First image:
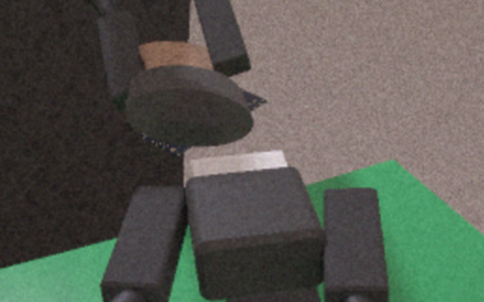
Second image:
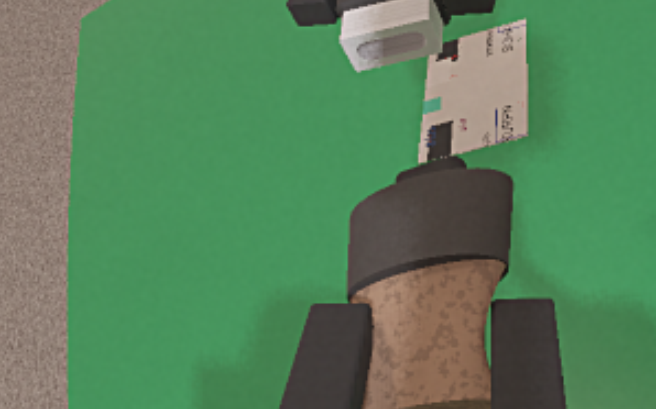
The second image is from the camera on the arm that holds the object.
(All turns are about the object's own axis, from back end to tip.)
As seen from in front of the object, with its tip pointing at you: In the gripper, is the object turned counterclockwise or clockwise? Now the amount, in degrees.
clockwise, 26°

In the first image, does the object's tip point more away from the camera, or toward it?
toward

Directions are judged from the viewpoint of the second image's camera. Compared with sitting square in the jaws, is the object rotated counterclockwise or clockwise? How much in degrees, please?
counterclockwise, 26°
